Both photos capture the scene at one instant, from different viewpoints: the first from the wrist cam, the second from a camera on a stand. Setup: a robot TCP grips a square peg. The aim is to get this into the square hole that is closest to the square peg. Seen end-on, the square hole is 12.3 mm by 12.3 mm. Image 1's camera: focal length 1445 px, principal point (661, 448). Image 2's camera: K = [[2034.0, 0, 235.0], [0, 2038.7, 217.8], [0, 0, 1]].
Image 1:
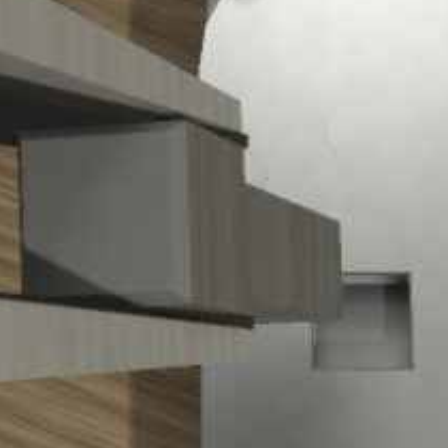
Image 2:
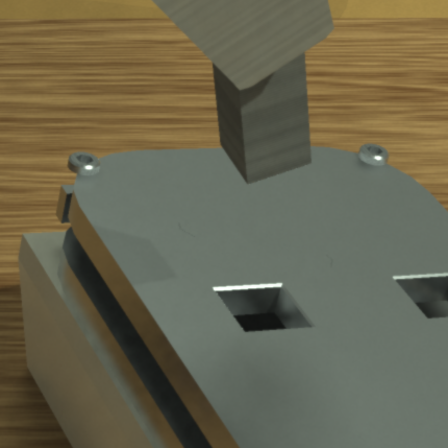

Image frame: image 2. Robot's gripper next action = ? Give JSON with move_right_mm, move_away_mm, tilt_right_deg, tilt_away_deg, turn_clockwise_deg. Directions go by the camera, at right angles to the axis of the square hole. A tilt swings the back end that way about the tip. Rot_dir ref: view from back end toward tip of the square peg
{"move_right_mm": 5.5, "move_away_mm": 3.4, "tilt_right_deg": 14, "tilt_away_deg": 15, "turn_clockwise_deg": 0}
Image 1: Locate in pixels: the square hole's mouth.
(362, 321)
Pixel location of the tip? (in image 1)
(295, 273)
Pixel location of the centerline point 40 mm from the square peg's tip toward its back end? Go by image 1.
(101, 216)
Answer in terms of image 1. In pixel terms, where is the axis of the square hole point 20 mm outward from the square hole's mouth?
(357, 289)
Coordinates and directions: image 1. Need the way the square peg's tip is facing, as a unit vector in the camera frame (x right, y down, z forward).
[0.15, 0.00, 0.99]
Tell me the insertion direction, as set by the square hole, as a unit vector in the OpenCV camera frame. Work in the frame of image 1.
[-0.18, 0.10, 0.98]
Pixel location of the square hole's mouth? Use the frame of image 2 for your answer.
(263, 307)
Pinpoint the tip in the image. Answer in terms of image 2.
(265, 155)
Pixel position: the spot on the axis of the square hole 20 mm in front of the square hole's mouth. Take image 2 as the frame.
(290, 202)
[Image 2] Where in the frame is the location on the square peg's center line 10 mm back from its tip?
(261, 104)
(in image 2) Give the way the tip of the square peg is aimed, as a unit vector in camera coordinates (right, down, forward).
[0.07, 0.74, 0.66]
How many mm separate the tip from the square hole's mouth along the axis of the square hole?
28.8 mm
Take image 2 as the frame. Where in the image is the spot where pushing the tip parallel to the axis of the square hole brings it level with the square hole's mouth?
(228, 309)
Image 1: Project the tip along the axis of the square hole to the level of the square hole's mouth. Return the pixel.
(311, 321)
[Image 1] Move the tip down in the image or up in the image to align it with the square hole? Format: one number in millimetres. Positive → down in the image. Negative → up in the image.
-0.3
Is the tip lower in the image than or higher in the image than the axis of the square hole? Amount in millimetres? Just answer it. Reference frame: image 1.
lower, 0.3 mm
